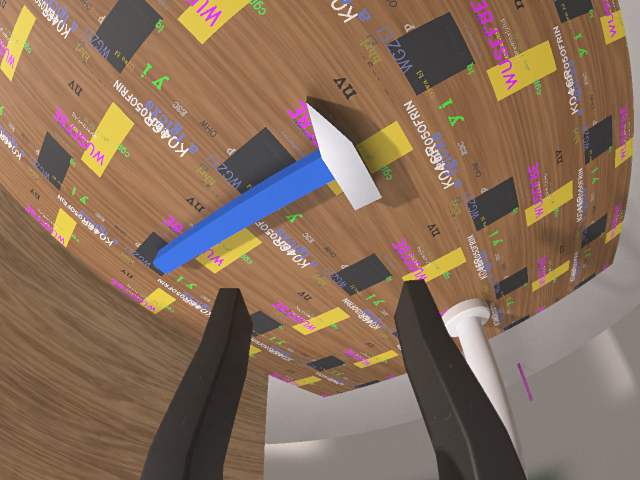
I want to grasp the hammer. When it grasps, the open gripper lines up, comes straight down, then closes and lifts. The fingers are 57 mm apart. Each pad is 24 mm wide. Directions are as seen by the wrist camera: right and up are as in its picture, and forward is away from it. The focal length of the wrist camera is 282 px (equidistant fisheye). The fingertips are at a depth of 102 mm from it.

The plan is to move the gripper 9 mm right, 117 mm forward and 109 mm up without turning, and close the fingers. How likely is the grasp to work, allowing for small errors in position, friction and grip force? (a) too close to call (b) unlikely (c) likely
a
